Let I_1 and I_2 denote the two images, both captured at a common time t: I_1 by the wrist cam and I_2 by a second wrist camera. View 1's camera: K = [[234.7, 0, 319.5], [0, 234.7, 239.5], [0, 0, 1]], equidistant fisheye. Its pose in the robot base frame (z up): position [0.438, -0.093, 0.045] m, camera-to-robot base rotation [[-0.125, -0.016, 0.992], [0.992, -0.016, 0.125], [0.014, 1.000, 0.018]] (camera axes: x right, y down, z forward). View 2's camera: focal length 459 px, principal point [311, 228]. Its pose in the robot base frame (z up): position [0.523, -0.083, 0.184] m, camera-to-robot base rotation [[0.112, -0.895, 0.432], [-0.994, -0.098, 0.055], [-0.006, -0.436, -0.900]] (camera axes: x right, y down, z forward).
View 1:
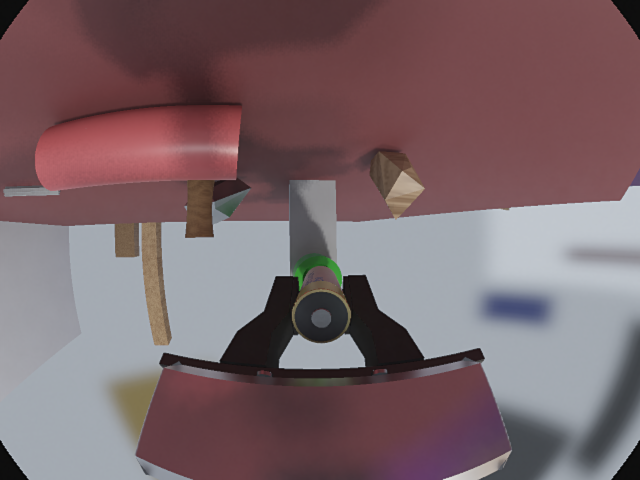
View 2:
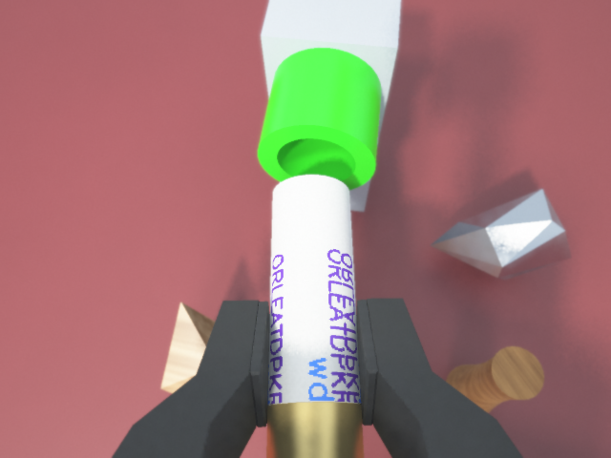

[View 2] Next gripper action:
Swing the held battery's rear end 8 degrees to the left, pivoting on its tip. Shift the held battery 1 mm nearer to the camera. Then push it straight in.
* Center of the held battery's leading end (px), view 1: [320, 281]
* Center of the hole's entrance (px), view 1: [318, 280]
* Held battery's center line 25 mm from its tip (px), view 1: [320, 290]
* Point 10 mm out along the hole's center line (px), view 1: [320, 282]
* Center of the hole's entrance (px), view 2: [316, 162]
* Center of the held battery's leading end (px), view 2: [311, 193]
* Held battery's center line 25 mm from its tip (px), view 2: [312, 280]
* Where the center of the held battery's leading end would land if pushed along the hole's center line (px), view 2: [315, 164]
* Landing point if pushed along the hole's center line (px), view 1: [318, 279]

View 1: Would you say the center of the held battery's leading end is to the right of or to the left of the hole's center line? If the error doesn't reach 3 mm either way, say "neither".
neither
